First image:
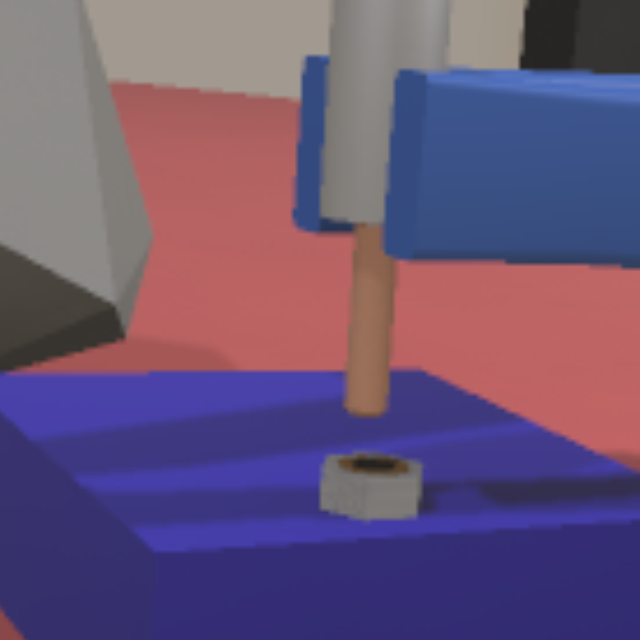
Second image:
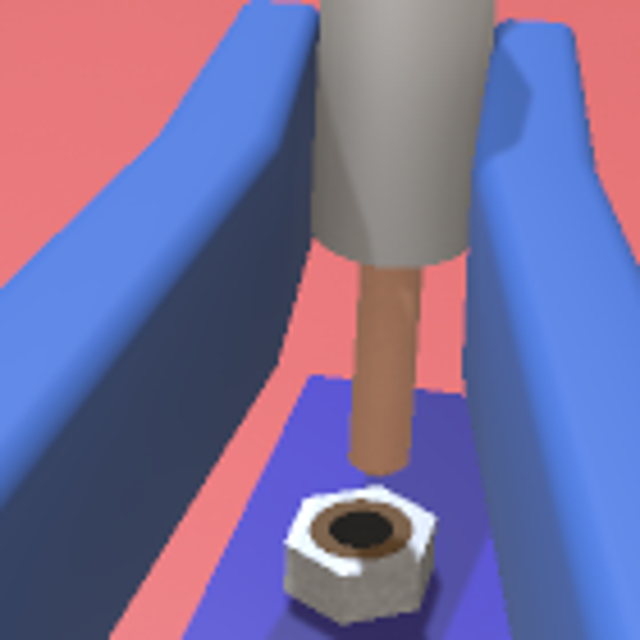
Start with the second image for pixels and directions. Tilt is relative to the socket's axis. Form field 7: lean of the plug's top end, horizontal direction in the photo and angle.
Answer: Right, 1.6°

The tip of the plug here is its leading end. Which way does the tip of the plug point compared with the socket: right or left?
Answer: Left

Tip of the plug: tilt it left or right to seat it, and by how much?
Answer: Right by 1.6°

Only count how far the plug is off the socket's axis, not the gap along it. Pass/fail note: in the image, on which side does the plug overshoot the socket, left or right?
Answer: Right

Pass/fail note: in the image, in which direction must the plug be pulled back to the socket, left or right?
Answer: Left
